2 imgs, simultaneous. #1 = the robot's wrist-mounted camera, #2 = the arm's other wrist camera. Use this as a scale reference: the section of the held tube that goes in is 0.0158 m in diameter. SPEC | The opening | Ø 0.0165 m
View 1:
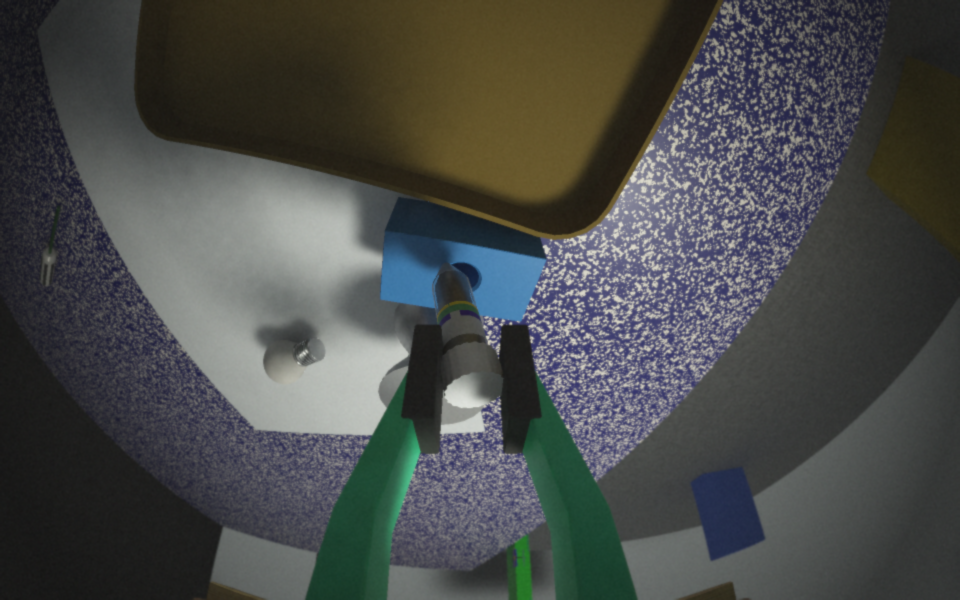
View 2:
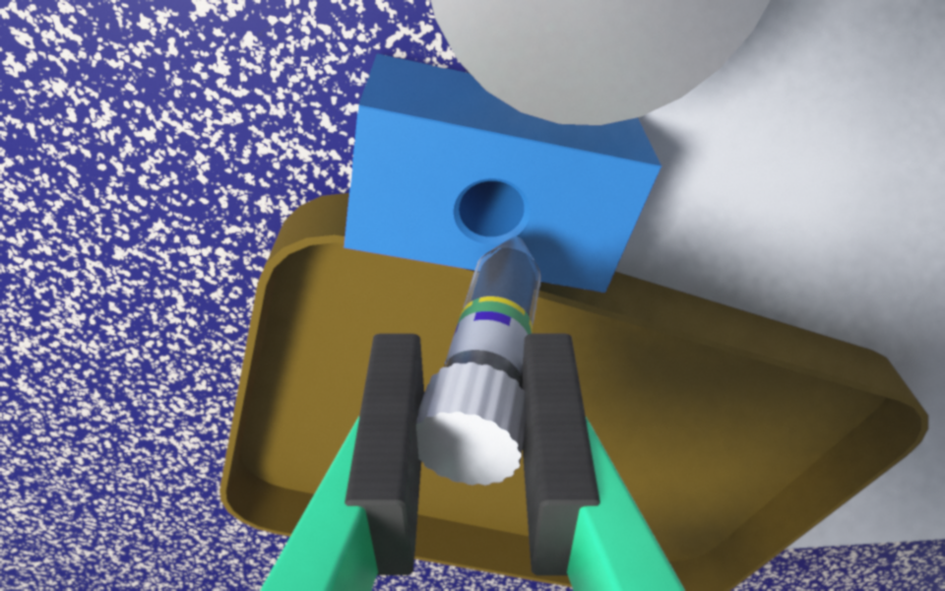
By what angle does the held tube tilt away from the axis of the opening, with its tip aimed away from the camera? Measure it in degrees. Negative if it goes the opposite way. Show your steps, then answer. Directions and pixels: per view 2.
If it were straight, the held tube would be seen about 35° from end-on
It's seen about 34° from end-on
Its rear end leans 35 - 34 = 1° closer to the camera, so its tip points farther from the camera
Answer: 1
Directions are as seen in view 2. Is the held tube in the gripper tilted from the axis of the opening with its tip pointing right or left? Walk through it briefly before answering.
Tip at [515, 242]
50 mm back along its center line: [481, 382]
If it were straight, that would be at [529, 388]
The difference has a component of 47.7 px left
At about 5.14 px/mm, that's 47.7 / 5.14 = 9.3 mm
Its rear end leans asin(9.3 / 50) = 11° that way, so its tip points right
Answer: right
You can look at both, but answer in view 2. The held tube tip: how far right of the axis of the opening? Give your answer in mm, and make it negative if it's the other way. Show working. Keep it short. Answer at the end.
Tip at [515, 242], opening at [491, 212]
Gap along the axis ≈ 1.5 mm
Pushed straight in, it lands at [515, 239]
Its miss has a component of 22.0 px right
Scale that way ≈ 3.94 px/mm
Offset = 22.0 / 3.94 = 5.6 mm
Answer: 5.6
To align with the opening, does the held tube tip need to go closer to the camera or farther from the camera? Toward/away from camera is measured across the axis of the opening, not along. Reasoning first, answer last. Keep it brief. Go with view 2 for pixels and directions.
View 2: tip at [515, 242], opening at [491, 212]
View 1: tip at [446, 266], opening at [460, 278]
Let g be the gap along the axis, d the offset away from view 2's camera, and s the offset to the right in view 2
s ≈ 5.6 mm
In view 2 it looks 8.0 mm out along the axis: 0.53 g + 0.85 d - 0.03 s = 8.0
In view 1 it looks -5.3 mm out along the axis: 0.61 g - 0.79 d + 0.11 s = -5.3
Solving: g = 1.5 mm, d = 8.7 mm
Answer: closer
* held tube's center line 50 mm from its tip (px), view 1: [466, 351]
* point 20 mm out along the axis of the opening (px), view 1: [459, 308]
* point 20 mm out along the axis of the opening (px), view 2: [493, 259]
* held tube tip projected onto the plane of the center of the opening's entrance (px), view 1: [446, 264]
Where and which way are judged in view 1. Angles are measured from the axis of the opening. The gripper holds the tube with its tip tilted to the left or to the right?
The tip is tilted to the left.
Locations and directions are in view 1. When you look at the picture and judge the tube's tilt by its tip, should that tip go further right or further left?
The tip should go further right.
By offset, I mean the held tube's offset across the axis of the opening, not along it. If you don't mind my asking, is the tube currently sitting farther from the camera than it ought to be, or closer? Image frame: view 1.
closer
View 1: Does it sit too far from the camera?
No.
